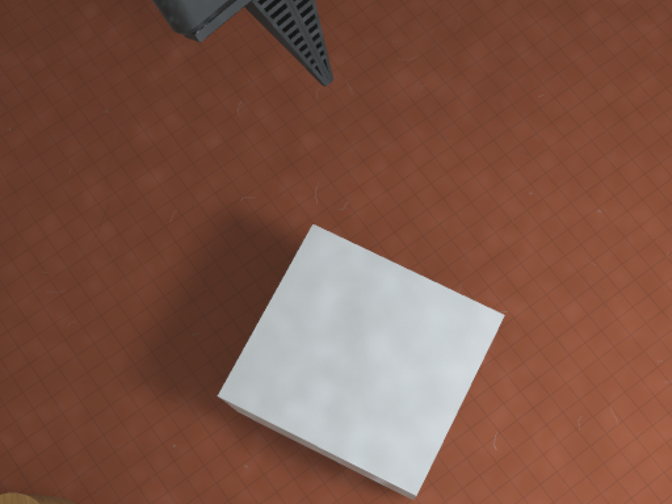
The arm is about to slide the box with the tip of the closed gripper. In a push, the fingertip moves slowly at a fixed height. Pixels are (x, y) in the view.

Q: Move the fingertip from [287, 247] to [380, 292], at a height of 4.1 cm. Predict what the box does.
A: It slides, and turns clockwise by about 25° (seen from above).
